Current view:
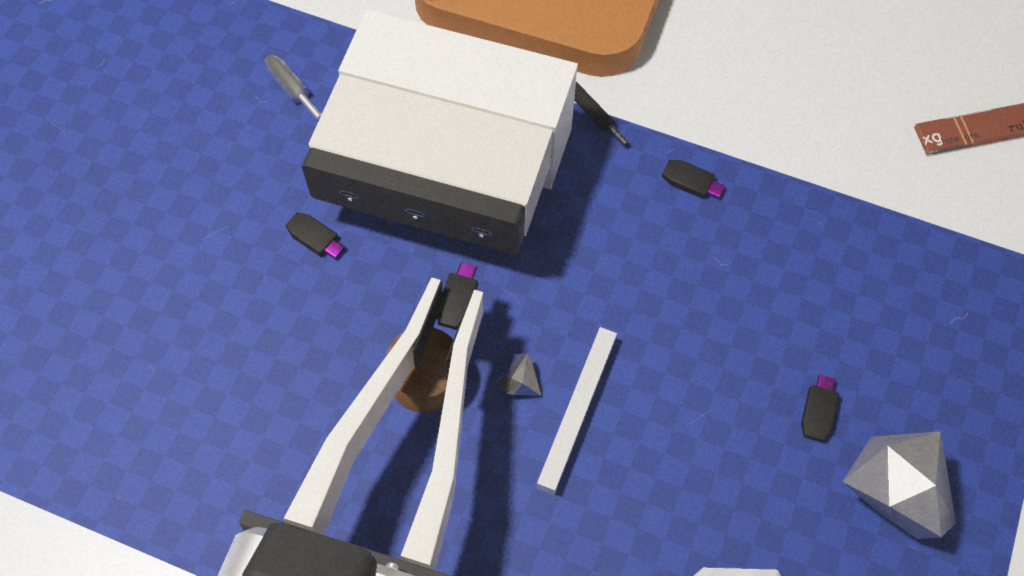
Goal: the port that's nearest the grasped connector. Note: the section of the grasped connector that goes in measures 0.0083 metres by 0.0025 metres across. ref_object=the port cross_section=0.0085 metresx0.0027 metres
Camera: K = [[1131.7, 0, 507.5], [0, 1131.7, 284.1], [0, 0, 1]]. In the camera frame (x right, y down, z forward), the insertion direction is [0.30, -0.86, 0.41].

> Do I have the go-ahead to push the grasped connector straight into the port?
Yes. It's lined up and straight, so slide it straight in.

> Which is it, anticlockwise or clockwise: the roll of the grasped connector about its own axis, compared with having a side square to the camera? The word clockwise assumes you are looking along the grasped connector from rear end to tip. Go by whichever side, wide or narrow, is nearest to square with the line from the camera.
Anticlockwise
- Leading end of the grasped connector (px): [468, 265]
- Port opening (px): [481, 231]
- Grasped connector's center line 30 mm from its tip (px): [448, 322]
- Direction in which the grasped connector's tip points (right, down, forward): [0.29, -0.86, 0.41]
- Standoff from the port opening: 0.0185 m
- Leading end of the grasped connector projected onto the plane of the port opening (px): [481, 231]
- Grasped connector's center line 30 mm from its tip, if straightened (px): [448, 322]
